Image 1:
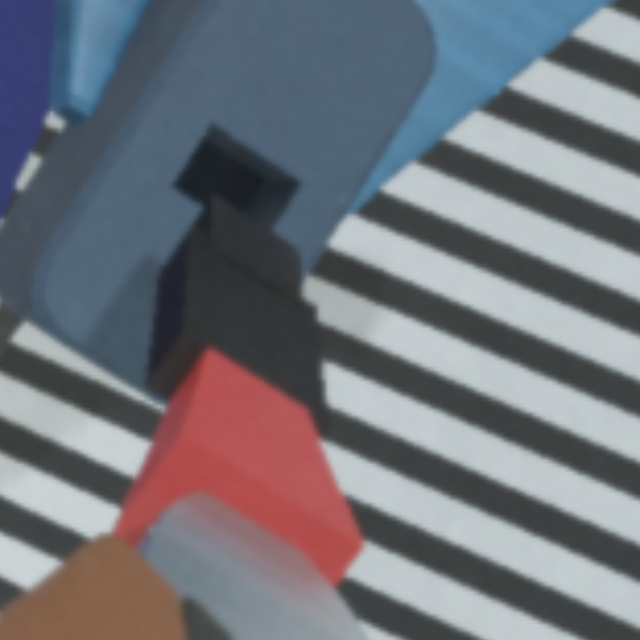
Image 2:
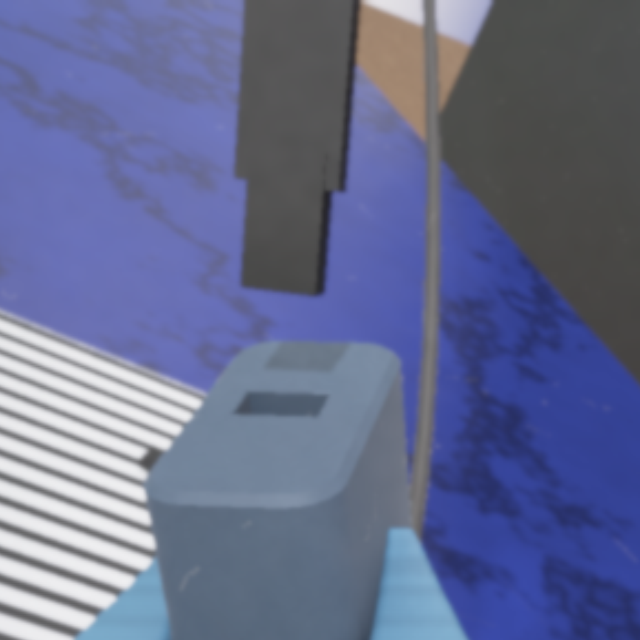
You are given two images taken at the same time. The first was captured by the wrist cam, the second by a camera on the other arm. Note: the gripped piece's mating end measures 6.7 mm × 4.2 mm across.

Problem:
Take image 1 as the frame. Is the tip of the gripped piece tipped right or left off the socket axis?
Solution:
right

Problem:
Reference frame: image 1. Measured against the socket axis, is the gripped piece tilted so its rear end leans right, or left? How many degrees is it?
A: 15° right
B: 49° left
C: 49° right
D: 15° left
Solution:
D

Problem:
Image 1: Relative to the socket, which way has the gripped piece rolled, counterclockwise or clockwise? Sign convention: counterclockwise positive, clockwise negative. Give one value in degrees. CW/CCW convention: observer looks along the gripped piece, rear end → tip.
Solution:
1

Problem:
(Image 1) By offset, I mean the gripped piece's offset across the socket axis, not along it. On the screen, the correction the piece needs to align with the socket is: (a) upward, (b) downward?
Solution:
(a) upward

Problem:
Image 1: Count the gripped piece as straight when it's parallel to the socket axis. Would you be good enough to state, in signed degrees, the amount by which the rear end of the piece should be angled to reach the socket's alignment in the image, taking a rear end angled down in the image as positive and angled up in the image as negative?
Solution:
-12°

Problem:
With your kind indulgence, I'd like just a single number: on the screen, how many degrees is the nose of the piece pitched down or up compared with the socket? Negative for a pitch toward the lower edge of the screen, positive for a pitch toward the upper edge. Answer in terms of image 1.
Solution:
+12°

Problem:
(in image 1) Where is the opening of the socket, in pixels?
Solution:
(237, 185)

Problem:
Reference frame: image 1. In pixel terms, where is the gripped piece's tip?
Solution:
(238, 245)

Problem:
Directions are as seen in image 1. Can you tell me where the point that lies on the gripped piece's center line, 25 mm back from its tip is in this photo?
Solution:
(237, 375)

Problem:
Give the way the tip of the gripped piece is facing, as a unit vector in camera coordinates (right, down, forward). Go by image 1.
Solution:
[0.00, -0.29, 0.96]

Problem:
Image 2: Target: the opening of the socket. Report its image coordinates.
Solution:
(282, 403)

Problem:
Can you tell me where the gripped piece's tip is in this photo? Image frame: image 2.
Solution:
(283, 291)

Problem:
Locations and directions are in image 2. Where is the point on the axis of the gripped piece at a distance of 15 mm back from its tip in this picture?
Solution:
(295, 120)

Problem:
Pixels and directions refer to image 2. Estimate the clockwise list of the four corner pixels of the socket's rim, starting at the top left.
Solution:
(248, 390), (329, 392), (317, 416), (232, 413)

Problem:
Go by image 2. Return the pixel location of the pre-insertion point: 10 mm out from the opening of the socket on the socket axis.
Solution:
(269, 298)

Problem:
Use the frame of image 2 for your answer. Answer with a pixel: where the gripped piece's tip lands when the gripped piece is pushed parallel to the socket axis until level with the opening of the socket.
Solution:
(293, 384)

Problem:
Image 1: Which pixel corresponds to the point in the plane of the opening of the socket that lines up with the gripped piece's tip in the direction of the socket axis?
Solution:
(204, 235)
